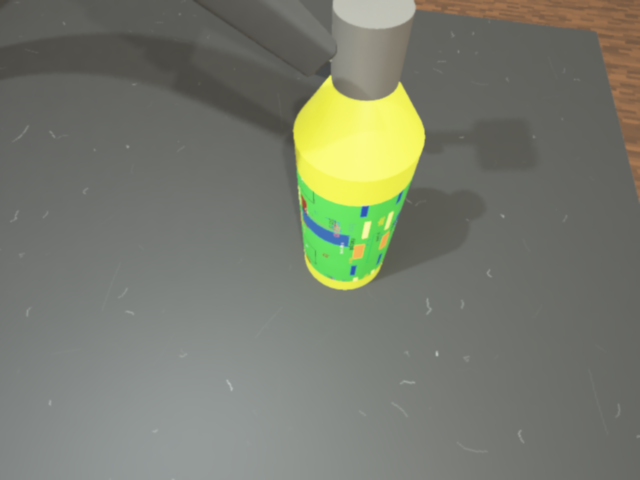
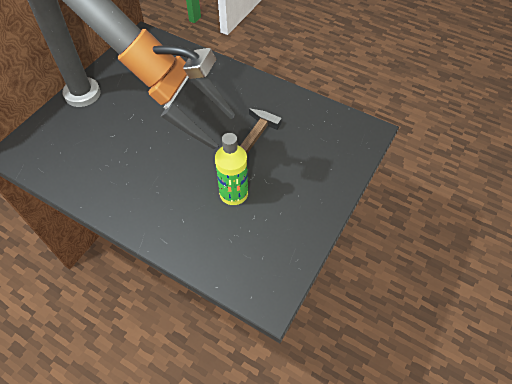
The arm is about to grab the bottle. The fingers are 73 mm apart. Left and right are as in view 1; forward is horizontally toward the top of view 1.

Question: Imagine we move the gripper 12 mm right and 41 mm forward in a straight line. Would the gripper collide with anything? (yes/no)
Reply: yes
